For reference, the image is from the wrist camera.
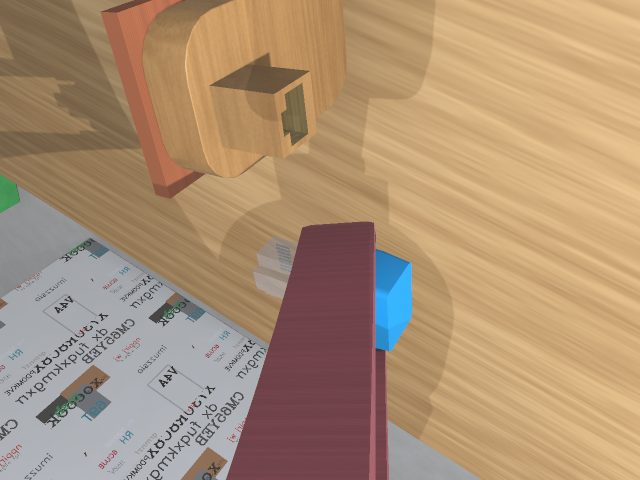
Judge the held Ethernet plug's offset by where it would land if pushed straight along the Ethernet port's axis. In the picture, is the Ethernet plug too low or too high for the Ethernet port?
It's too low in the picture.
